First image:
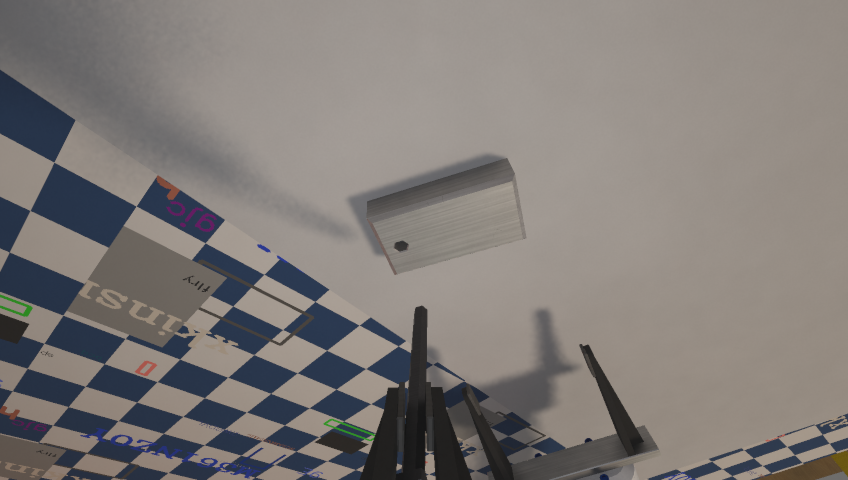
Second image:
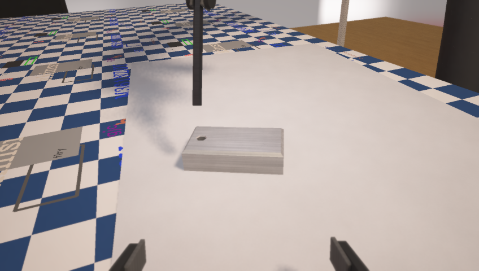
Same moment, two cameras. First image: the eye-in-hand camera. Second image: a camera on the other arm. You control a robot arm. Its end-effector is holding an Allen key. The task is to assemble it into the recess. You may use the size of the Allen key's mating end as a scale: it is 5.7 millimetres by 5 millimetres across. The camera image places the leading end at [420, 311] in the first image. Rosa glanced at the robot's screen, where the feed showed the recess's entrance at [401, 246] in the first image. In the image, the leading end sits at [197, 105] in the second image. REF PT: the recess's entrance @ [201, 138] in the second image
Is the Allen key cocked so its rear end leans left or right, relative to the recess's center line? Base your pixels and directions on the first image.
left
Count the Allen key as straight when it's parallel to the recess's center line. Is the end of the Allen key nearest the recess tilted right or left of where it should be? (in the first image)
right
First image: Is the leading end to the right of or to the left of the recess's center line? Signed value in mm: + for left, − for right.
-6.1
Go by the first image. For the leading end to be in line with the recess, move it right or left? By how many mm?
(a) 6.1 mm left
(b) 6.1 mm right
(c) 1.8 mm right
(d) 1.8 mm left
a
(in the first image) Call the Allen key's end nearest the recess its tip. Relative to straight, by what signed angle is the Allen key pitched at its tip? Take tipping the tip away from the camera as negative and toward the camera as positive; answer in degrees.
-22°
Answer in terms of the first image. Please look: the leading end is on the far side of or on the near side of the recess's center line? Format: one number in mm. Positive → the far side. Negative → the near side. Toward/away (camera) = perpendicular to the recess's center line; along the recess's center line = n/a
10.9
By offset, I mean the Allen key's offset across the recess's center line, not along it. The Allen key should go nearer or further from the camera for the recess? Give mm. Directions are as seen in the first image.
Nearer, 10.9 mm.
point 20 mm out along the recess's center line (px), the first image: [403, 278]
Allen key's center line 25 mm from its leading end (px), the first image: [419, 343]
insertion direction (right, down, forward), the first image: [-0.07, -0.64, 0.76]
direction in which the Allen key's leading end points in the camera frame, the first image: [0.03, -0.31, 0.95]
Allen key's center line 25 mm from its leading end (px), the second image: [197, 62]
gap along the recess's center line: 29.0 mm
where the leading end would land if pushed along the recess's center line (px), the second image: [201, 147]
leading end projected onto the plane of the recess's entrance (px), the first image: [416, 263]
